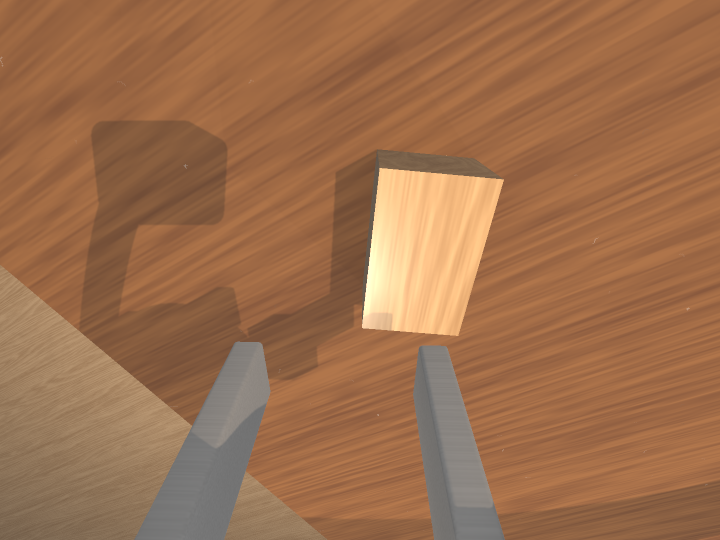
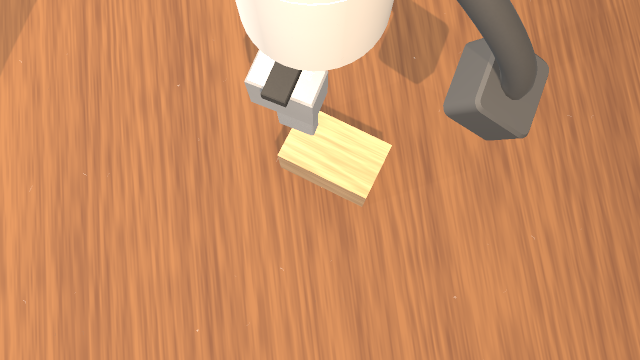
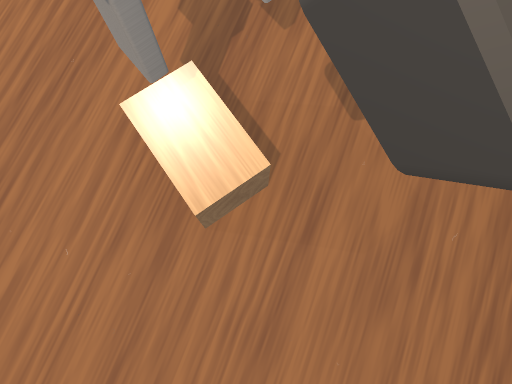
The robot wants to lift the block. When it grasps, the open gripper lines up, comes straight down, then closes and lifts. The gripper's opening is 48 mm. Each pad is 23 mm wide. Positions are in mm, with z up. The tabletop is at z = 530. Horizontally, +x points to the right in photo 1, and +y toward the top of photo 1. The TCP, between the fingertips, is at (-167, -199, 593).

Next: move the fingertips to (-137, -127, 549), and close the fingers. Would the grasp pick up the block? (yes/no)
no

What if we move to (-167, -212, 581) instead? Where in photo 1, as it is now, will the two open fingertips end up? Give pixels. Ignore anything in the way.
(279, 370) and (408, 372)

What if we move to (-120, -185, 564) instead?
(406, 285) and (534, 287)

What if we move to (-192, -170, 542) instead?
(229, 224) and (345, 226)

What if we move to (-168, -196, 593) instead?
(261, 362) and (412, 365)

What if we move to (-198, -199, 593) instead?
(171, 367) and (318, 371)
